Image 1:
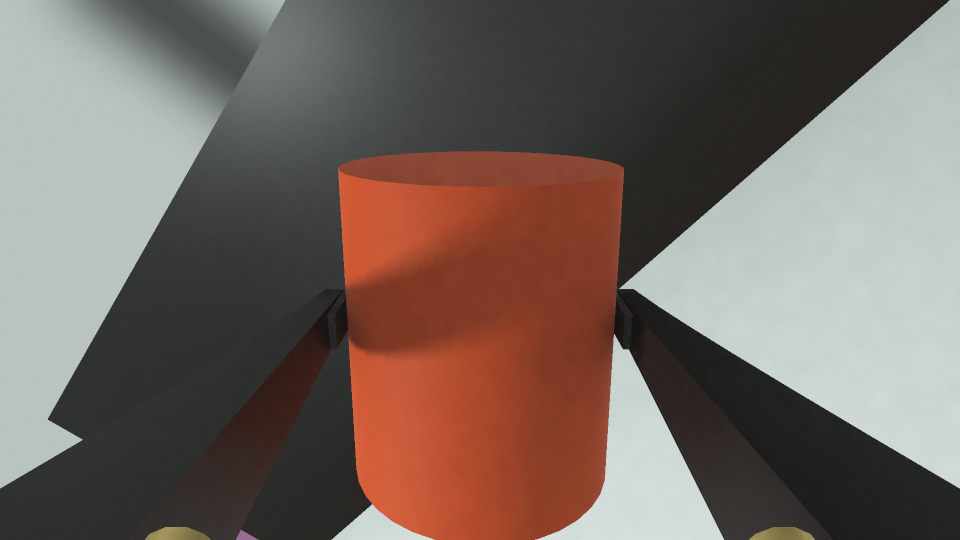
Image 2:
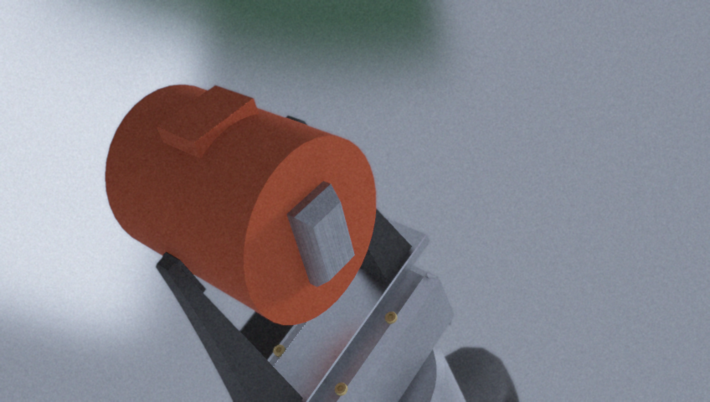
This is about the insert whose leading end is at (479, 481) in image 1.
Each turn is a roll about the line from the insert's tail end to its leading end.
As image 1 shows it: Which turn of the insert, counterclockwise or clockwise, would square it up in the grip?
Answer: clockwise

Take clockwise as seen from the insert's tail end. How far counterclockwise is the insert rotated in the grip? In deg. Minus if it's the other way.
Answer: +12

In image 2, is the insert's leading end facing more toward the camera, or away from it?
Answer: toward

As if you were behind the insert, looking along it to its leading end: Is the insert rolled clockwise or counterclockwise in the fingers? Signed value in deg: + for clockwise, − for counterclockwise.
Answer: -12
